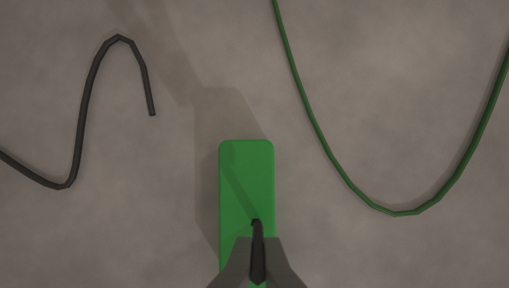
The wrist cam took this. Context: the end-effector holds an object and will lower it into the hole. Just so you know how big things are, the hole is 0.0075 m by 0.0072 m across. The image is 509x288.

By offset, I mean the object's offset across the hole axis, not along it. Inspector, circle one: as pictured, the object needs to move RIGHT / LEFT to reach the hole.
Left
